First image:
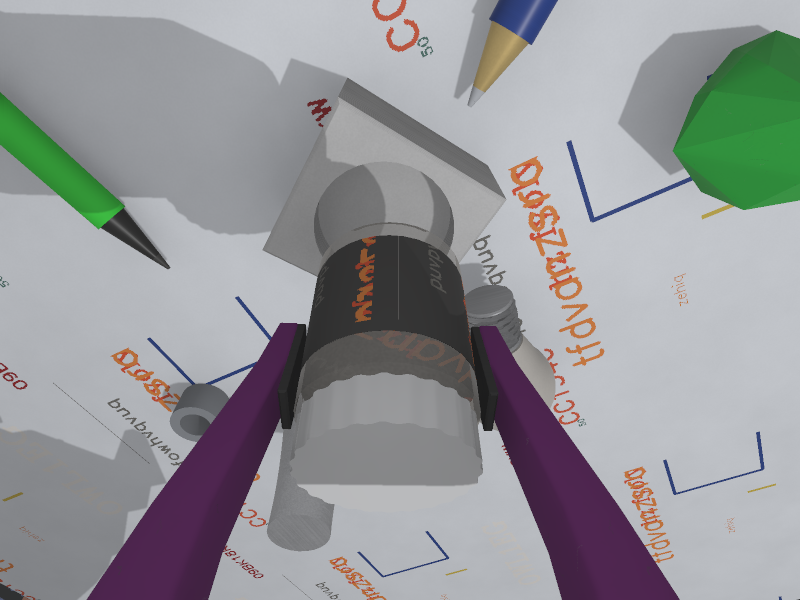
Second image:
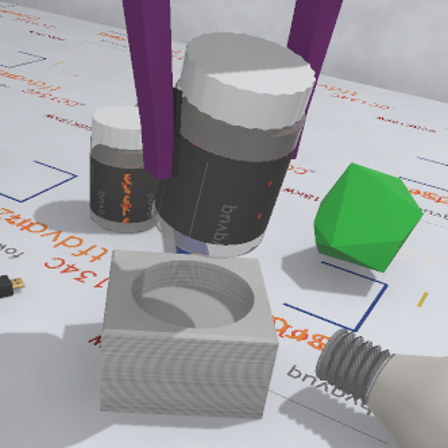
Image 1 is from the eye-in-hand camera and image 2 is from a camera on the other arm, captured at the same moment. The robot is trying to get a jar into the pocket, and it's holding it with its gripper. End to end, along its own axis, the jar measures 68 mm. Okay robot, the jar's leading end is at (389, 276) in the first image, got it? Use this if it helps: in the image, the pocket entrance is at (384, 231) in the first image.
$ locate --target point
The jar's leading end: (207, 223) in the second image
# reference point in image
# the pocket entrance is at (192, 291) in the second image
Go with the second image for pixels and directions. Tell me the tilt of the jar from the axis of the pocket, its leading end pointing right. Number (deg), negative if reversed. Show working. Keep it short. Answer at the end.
Leading end at (207, 223)
50 mm back along its center line: (237, 111)
If it were straight, that would be at (222, 99)
The difference has a component of 15.9 px right
At about 2.81 px/mm, that's 15.9 / 2.81 = 5.7 mm
Its back end leans asin(5.7 / 50) = 7° that way, so its leading end points left
So: -7
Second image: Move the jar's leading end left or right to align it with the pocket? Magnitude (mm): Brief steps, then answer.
Leading end at (207, 223), pocket at (192, 291)
Gap along the axis ≈ 33.2 mm
Pushed straight in, it lands at (198, 291)
Its miss has a component of 5.8 px right
Scale that way ≈ 2.28 px/mm
Offset = 5.8 / 2.28 = 2.5 mm
So: 2.5 mm left
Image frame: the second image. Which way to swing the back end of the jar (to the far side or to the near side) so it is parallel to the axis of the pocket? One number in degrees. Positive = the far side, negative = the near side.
10
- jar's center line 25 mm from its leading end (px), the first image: (388, 333)
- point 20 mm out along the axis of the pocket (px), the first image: (383, 255)
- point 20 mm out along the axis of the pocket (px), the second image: (197, 251)
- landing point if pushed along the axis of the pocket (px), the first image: (390, 234)
